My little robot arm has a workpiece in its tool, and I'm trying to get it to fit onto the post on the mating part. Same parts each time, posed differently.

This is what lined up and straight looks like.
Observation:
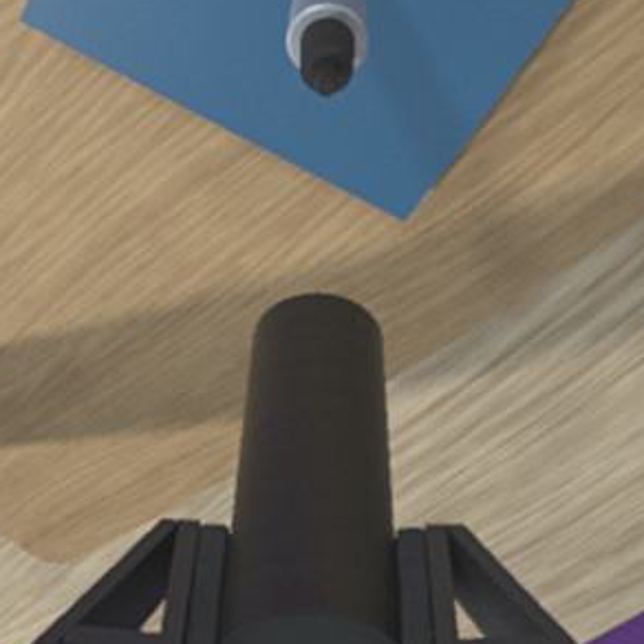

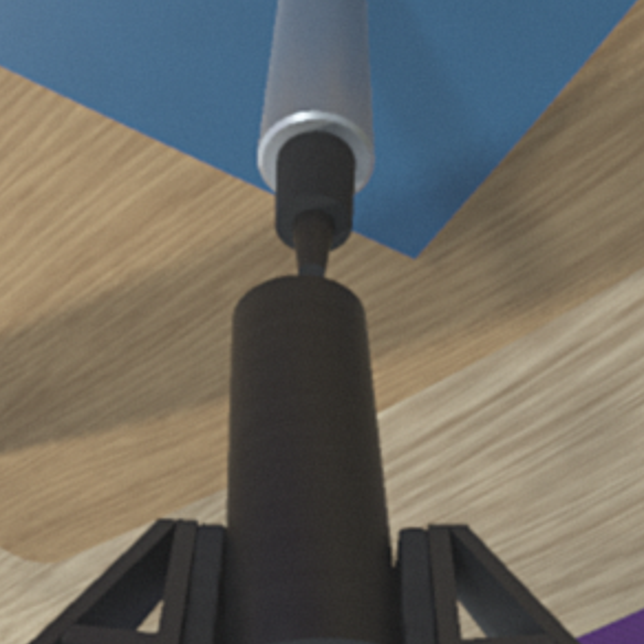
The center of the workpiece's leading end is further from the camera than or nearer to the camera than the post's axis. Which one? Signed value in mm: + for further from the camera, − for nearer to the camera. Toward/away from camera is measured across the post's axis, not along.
-2.7

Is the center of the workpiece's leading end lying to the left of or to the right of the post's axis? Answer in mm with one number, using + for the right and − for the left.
-1.1

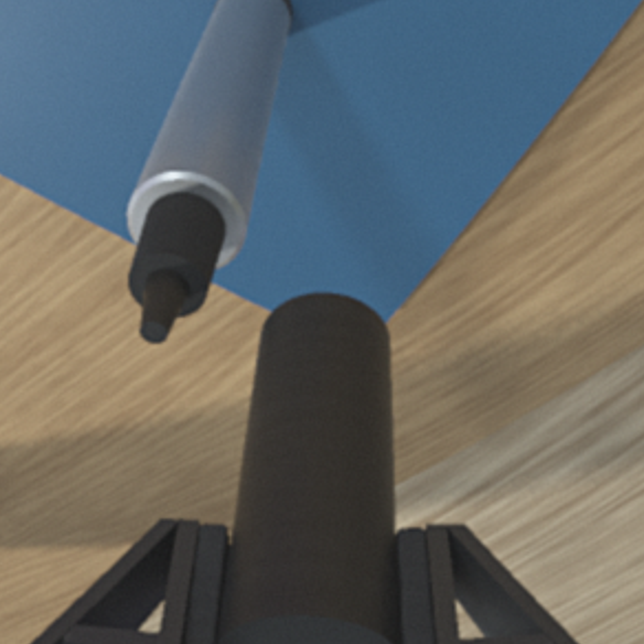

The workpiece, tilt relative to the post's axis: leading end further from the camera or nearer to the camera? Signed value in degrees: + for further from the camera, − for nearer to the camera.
0

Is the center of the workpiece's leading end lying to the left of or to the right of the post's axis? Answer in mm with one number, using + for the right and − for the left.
16.6

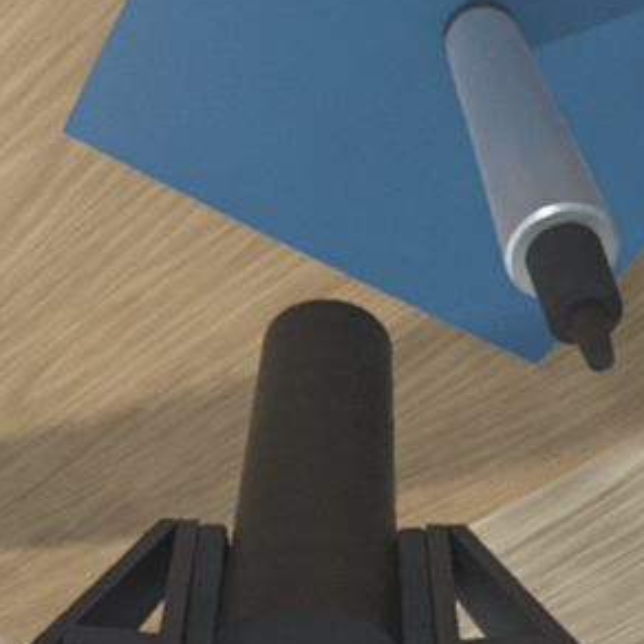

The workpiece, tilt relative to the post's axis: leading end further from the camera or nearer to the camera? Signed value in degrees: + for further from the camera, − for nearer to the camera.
2

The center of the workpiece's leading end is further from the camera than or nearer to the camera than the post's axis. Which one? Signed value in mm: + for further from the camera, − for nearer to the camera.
-8.8

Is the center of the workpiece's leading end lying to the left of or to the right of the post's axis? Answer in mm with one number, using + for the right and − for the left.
-26.7

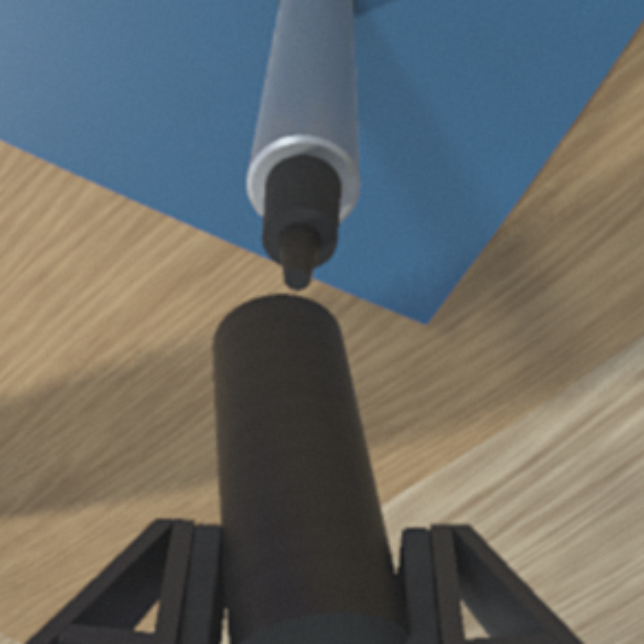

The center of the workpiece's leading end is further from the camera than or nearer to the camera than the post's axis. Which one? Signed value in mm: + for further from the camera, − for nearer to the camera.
-0.1

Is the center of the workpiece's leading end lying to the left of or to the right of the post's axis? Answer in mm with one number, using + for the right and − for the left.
-1.5

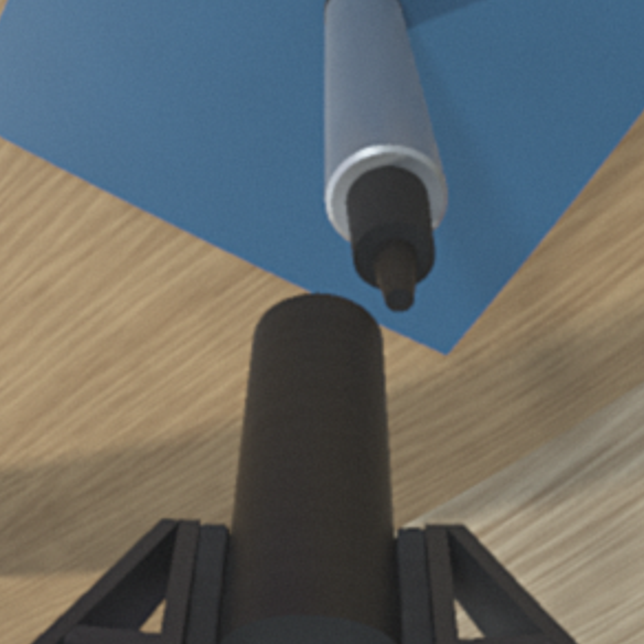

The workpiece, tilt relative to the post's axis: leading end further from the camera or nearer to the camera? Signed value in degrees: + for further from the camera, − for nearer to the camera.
-2

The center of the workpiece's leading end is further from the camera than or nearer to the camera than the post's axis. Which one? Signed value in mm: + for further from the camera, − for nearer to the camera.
2.9

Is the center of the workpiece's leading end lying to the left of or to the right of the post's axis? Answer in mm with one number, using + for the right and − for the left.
-8.1

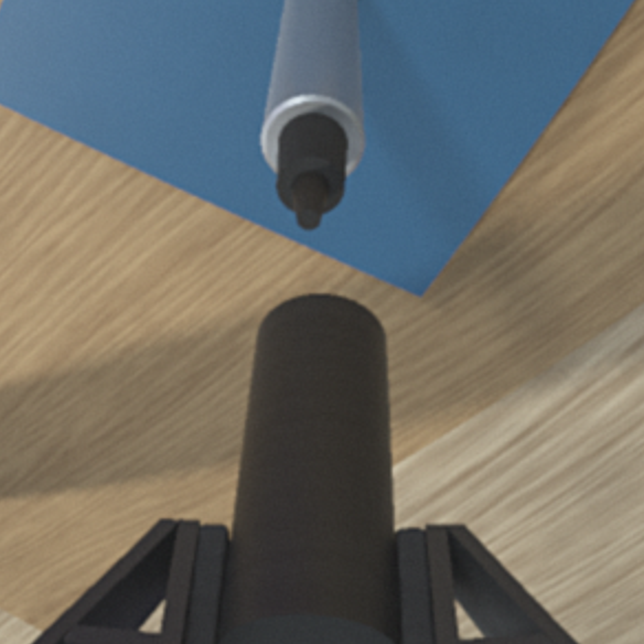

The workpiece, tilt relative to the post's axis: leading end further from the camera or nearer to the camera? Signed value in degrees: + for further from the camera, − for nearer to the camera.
0

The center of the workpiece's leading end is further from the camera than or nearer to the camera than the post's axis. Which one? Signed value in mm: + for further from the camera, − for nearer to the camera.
-0.4

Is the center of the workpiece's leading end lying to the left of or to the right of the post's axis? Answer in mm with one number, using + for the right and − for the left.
1.9

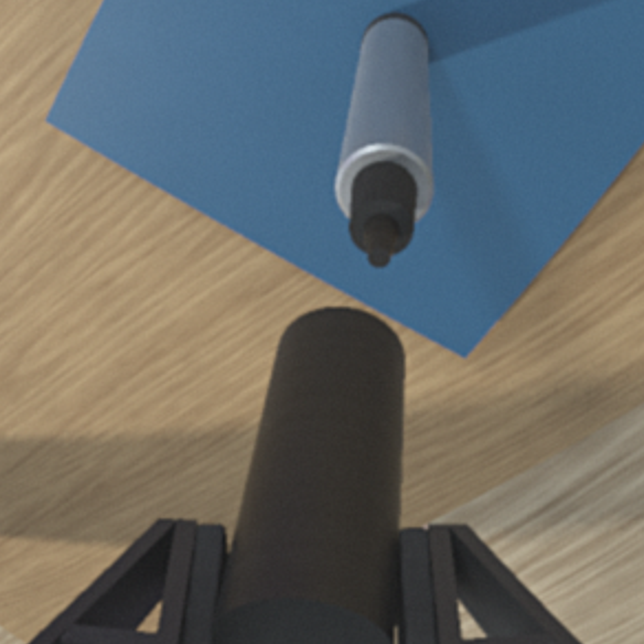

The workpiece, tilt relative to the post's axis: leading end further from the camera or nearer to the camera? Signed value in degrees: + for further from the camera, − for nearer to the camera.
0

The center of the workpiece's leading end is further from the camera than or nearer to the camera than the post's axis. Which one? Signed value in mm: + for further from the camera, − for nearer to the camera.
-3.6

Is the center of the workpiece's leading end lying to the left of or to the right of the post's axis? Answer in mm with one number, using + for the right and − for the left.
-3.0
